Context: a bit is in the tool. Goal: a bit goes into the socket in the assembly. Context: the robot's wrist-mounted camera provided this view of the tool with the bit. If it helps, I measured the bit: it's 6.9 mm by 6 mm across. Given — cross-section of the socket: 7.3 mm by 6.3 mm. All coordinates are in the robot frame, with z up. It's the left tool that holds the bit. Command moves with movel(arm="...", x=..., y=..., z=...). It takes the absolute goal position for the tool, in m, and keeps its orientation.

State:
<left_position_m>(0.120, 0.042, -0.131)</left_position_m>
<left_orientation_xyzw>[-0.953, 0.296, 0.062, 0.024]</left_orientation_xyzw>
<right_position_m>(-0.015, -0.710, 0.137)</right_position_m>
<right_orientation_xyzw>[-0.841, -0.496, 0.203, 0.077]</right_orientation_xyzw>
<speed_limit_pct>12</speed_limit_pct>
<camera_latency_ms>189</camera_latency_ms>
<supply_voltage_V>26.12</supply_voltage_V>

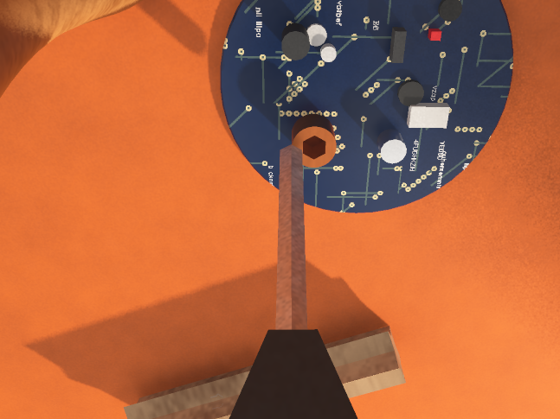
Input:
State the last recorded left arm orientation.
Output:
[-0.953, 0.296, 0.062, 0.024]
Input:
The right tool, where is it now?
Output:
(-0.015, -0.710, 0.137)
